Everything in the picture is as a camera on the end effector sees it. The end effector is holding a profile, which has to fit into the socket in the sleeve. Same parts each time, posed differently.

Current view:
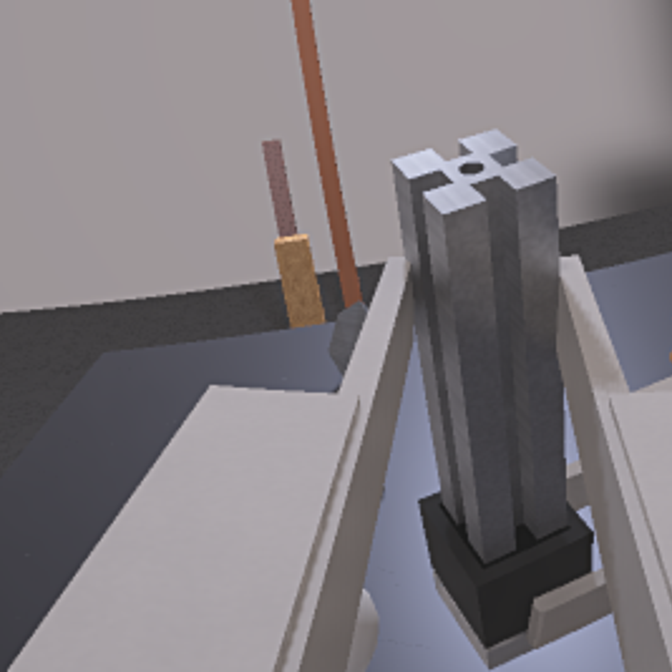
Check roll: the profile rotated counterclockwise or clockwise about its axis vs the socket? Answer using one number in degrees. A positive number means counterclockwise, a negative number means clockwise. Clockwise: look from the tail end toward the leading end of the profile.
0
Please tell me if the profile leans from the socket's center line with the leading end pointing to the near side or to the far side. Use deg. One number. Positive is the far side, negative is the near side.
0
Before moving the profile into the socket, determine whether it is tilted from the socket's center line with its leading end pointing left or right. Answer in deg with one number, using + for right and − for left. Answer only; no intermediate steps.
0

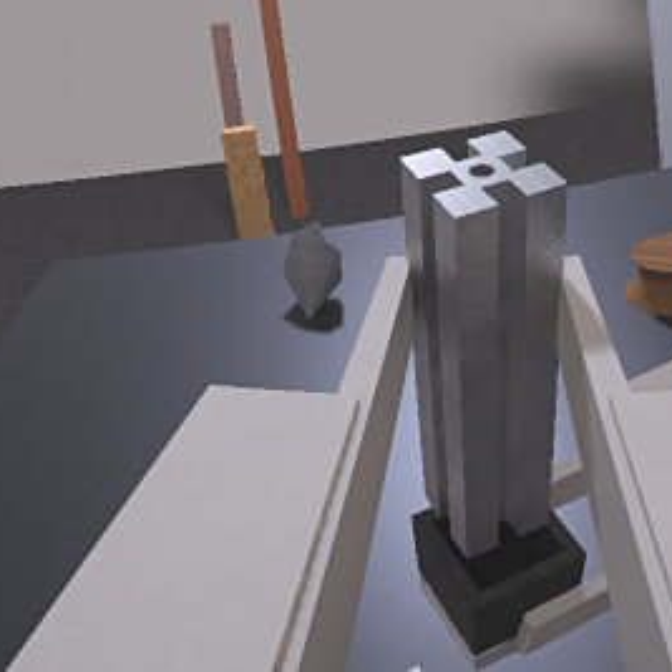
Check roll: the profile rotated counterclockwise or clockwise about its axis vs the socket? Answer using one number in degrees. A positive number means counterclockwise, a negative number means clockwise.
-1
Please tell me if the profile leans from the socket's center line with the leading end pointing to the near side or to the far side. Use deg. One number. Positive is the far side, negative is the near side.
-6
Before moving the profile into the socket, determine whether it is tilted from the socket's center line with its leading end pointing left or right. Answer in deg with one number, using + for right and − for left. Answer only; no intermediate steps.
0

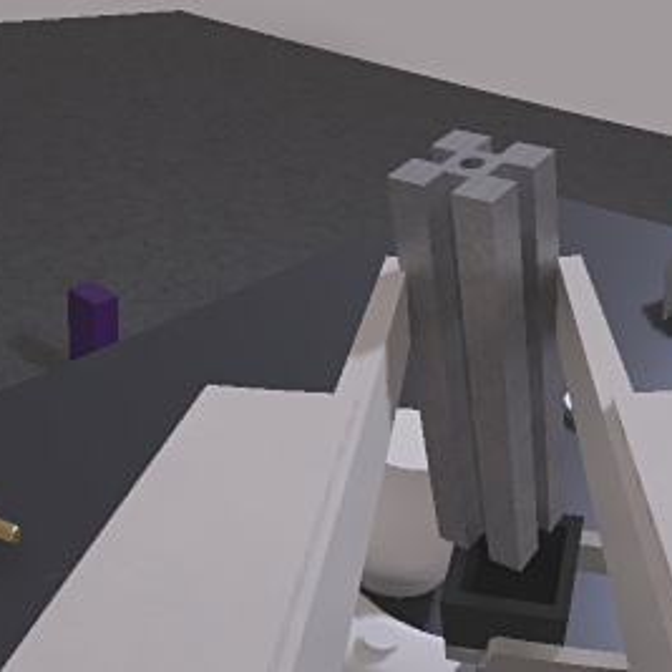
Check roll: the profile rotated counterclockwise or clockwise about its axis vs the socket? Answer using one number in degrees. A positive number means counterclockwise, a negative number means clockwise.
-21
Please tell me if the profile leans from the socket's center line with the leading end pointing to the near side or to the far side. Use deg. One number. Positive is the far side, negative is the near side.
-11
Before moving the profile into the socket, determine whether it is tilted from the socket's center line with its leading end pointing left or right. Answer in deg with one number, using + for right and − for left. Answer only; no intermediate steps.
4

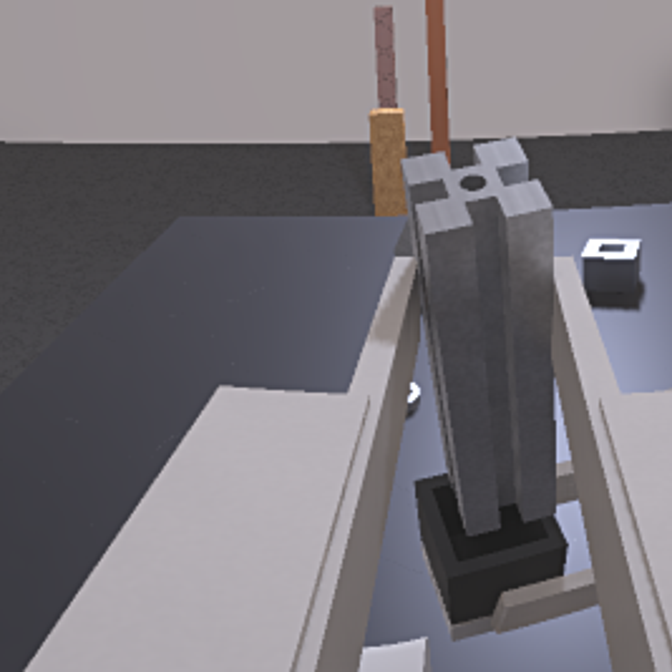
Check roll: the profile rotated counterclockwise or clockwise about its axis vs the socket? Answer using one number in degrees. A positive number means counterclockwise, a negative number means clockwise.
-3
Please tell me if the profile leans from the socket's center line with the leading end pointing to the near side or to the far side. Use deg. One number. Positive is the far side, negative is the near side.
0
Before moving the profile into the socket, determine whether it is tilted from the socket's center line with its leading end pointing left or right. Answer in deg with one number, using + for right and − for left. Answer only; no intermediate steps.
3

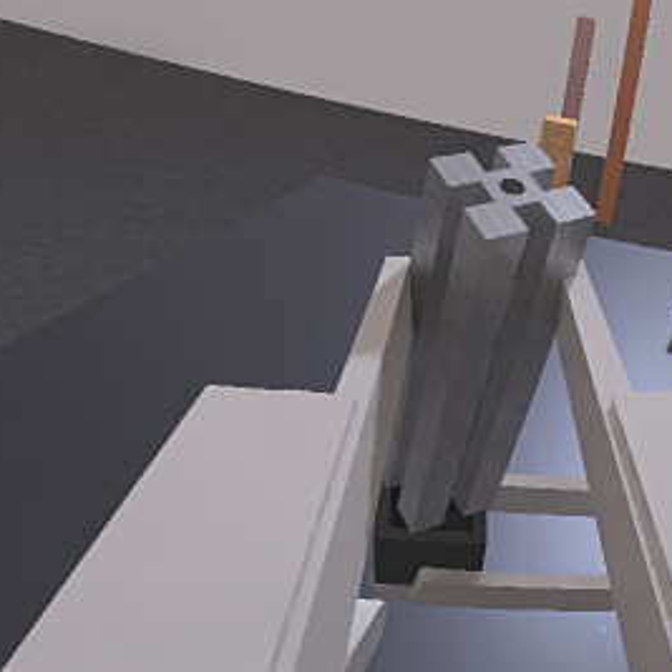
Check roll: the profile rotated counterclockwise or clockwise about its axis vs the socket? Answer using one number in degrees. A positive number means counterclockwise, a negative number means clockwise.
28
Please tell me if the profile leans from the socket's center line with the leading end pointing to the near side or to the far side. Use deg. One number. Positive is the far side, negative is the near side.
0
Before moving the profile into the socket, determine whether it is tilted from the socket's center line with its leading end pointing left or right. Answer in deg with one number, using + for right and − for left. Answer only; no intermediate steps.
-6

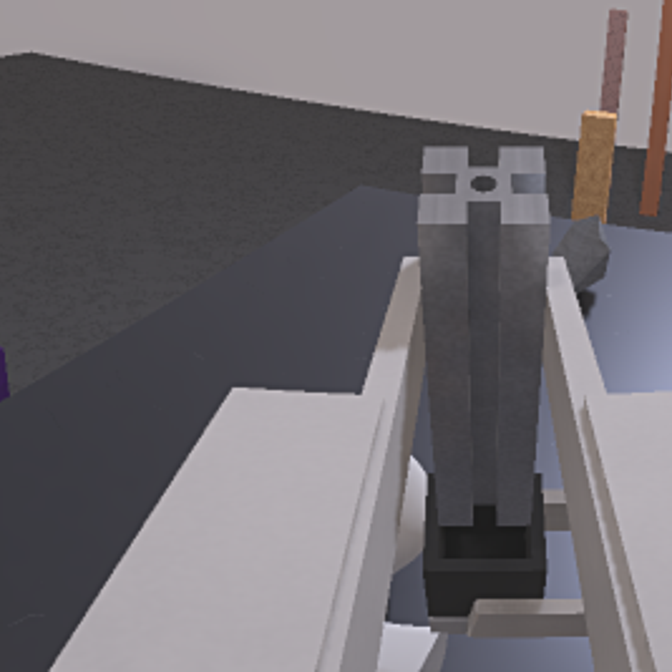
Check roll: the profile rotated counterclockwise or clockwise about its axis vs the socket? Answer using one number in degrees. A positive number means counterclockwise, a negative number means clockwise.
0
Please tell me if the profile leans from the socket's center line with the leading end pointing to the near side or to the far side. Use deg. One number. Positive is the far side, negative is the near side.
0
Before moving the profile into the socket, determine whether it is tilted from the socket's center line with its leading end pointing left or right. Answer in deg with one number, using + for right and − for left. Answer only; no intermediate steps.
0

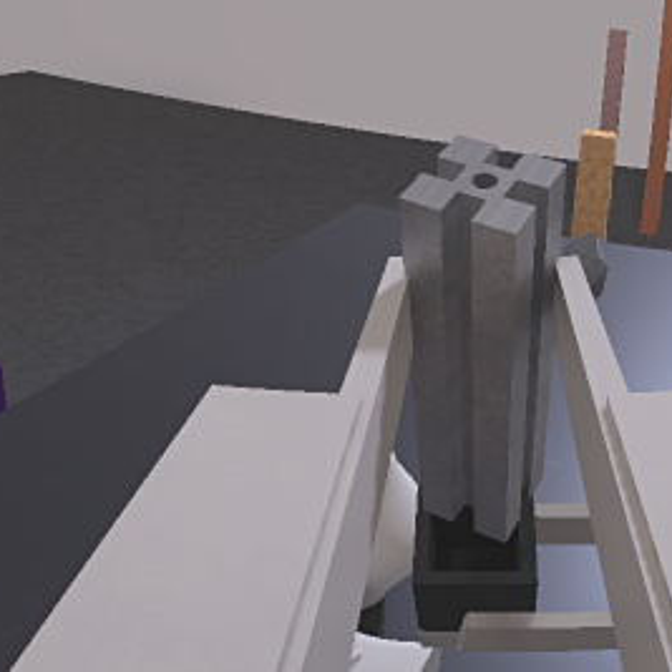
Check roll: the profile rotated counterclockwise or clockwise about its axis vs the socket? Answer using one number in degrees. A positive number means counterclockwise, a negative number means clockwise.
-26
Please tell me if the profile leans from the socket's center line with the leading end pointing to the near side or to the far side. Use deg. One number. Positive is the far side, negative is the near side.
0
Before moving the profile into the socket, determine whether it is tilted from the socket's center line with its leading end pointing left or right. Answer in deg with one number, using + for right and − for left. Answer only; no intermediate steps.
0

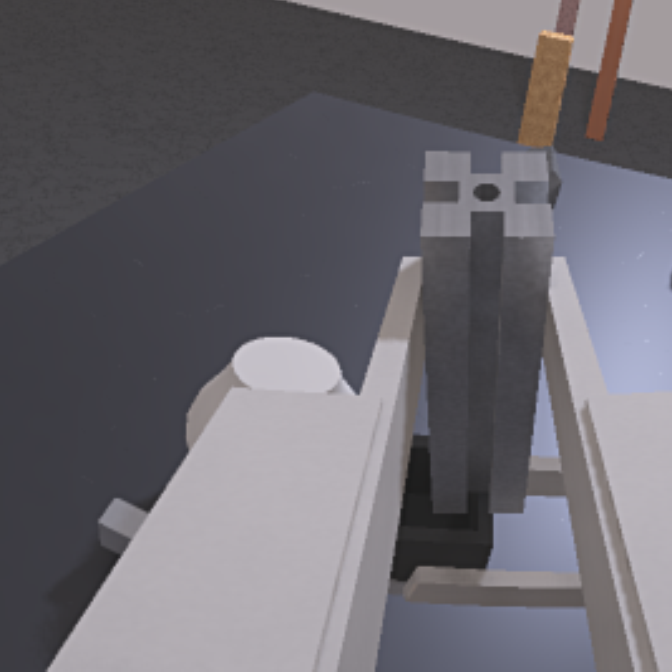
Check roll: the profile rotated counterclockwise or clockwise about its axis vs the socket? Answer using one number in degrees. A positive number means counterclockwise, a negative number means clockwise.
1
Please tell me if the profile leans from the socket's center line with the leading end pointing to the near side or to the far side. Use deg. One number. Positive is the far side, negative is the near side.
-2
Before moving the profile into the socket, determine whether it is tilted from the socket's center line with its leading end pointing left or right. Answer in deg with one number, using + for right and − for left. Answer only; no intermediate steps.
5
